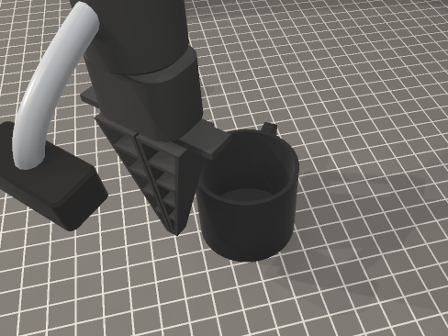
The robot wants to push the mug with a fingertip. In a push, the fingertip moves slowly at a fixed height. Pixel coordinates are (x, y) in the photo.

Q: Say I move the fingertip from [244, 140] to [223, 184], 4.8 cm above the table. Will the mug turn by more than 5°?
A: Yes.
